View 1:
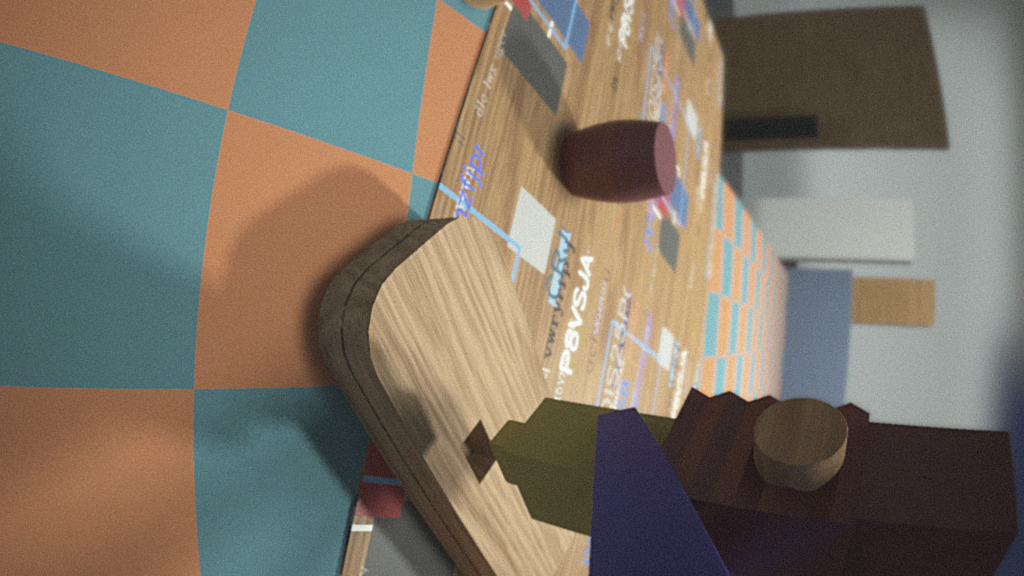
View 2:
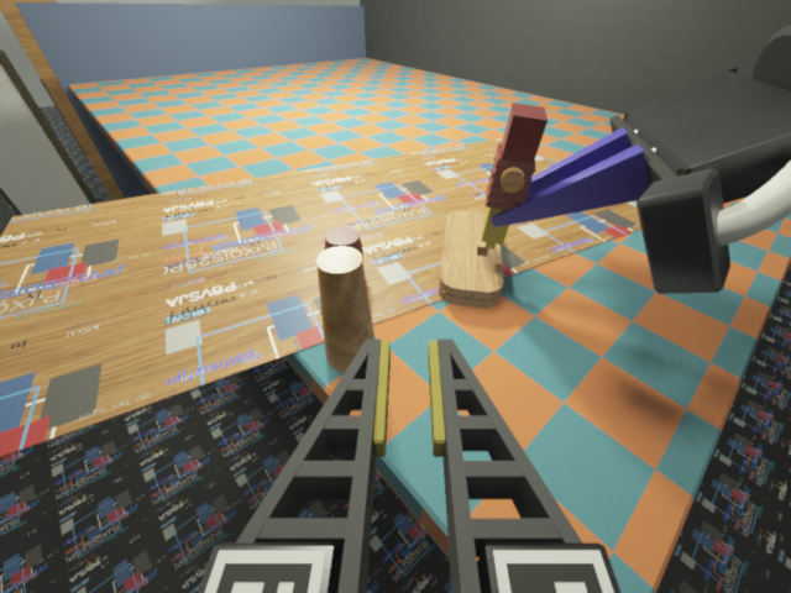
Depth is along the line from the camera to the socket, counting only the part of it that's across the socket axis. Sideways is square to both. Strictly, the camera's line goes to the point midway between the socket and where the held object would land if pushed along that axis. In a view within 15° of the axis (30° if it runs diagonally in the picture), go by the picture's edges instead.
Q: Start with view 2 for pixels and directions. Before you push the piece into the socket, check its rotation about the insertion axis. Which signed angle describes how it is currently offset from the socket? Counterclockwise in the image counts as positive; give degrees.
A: -3°
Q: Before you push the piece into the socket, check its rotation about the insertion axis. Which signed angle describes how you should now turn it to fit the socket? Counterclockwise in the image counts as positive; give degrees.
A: +3°
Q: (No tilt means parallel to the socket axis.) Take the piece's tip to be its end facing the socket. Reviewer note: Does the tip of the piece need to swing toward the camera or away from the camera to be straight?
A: The tip needs to swing 2° toward the camera.
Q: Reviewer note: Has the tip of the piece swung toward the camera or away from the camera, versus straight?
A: The tip has swung 2° away from the camera.
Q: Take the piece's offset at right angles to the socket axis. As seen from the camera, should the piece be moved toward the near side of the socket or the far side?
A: far
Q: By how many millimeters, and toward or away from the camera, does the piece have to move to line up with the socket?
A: 7 mm away from the camera.
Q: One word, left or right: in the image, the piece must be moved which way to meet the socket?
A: left
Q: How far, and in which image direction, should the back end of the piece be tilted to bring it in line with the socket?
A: 3° to the left
